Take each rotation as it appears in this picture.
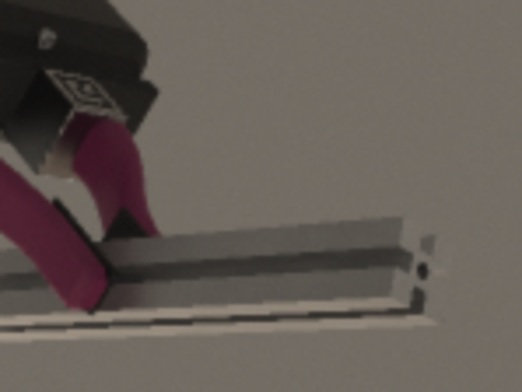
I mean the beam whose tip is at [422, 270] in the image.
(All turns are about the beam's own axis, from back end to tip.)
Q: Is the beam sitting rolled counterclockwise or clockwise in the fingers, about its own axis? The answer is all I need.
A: clockwise
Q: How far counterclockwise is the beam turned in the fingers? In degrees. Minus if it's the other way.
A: -15
